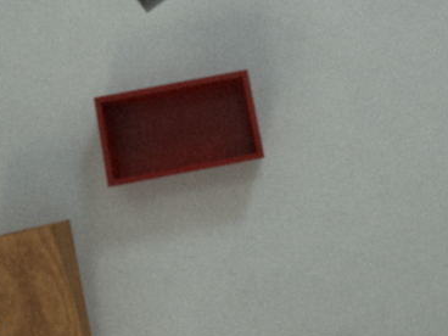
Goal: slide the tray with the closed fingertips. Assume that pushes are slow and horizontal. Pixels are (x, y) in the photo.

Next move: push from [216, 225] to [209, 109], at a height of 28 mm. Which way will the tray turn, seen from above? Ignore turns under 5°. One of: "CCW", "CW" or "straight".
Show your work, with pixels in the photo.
In the photo, it goes mostly up.
The center of mass is at [180, 129].
The push's line passes right of the center of mass.
Pushing up, right of the center of mass, turns it counterclockwise.
Answer: CCW
